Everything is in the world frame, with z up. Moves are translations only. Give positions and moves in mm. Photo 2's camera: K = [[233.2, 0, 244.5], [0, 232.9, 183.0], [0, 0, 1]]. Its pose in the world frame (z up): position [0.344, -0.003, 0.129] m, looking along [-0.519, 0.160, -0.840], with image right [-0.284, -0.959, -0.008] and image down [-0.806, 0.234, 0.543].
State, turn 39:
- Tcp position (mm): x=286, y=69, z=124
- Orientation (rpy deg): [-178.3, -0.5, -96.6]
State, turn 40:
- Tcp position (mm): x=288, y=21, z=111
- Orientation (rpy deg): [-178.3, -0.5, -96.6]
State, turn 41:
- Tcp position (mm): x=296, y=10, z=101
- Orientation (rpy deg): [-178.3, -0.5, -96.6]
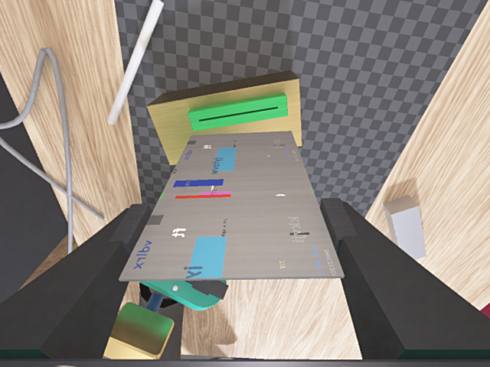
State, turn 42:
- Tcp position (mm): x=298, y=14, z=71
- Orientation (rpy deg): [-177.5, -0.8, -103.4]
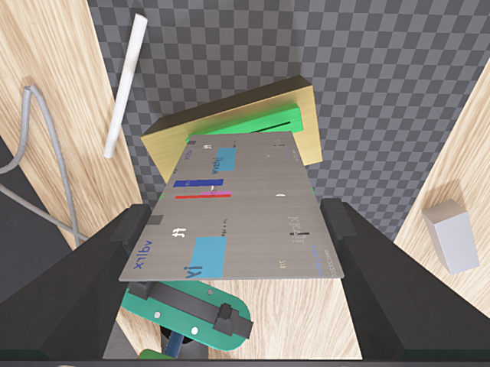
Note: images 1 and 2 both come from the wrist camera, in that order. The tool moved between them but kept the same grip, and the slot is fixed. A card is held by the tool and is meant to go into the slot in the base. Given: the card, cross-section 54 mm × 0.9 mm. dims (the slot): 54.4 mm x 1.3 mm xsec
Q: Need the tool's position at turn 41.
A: x=296, y=10, z=101
